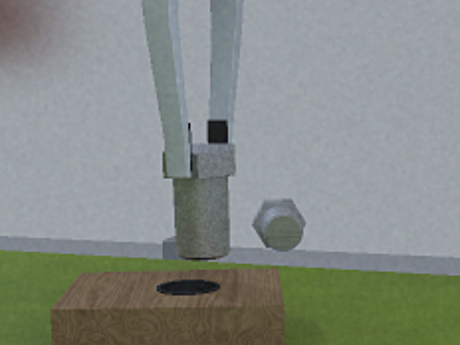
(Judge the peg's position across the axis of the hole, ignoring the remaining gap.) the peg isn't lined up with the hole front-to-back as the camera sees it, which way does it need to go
forward, toward the camera

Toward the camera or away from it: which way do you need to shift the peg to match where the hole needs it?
Toward

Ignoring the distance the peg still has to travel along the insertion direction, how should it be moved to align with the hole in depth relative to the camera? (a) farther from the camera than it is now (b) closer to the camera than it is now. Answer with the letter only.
b

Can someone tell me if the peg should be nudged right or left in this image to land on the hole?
It should be nudged left.

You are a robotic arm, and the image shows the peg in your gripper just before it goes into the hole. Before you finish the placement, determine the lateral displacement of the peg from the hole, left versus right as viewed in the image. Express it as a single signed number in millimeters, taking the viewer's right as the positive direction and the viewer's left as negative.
+9.5 mm
